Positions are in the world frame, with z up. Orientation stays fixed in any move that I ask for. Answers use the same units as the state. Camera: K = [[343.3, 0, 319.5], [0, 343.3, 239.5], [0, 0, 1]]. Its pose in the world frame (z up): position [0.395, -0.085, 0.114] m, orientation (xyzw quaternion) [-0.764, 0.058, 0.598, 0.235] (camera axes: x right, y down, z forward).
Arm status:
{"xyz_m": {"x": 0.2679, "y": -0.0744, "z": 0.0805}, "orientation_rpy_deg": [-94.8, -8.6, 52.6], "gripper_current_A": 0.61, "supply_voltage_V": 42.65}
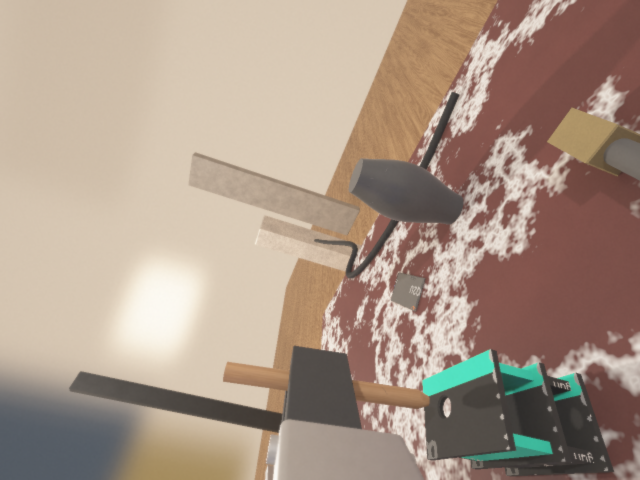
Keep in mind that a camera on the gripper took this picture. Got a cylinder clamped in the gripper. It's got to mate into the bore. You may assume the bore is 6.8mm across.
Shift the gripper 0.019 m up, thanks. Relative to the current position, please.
{"x": 0.0000, "y": 0.0000, "z": 0.0190}
